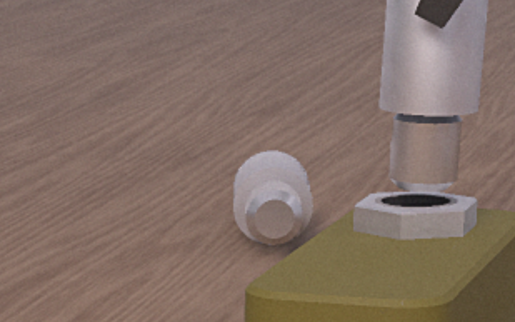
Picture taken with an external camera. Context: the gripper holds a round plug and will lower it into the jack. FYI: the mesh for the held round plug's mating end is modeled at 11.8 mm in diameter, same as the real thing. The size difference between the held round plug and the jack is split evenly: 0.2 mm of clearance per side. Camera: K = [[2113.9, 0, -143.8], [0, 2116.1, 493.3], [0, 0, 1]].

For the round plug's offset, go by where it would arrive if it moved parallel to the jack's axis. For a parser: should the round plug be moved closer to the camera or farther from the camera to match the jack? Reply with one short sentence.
It should be moved farther from the camera.
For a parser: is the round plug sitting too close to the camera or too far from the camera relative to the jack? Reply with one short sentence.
It is too close to the camera.
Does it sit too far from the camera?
No.
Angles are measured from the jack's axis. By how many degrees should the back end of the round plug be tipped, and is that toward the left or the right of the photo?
2°, toward the left.
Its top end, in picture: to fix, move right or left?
left
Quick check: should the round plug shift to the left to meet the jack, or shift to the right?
It should shift to the left.
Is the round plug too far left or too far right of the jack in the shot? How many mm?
Right, 1 mm
